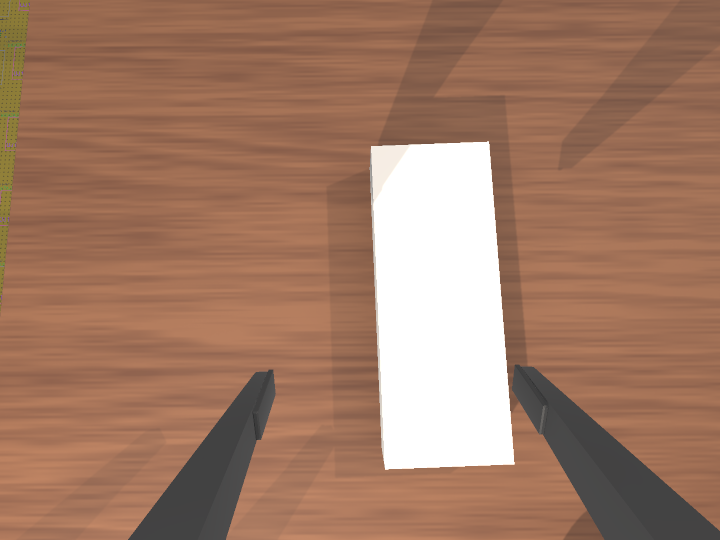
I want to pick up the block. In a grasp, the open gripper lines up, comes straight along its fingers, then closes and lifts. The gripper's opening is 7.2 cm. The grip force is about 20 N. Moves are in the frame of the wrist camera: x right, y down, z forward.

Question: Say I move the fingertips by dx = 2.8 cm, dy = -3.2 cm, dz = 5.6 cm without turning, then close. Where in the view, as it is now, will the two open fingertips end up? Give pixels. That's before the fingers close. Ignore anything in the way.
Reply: [364, 273] and [527, 270]

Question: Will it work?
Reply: Yes.

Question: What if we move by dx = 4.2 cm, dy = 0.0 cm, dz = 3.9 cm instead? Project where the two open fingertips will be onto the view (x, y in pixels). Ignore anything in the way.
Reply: [399, 354] and [580, 350]

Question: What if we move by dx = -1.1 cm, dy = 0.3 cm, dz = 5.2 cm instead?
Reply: [275, 354] and [441, 351]

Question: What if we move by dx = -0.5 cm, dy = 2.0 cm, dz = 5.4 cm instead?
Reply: [289, 392] and [453, 389]

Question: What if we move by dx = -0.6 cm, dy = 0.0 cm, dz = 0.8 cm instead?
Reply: [262, 374] and [485, 370]

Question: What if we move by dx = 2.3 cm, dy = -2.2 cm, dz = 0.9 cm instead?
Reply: [351, 306] and [572, 301]

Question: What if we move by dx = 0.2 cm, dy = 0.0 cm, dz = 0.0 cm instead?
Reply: [280, 381] and [518, 376]

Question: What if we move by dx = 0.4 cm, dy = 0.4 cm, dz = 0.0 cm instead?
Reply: [289, 394] and [527, 389]
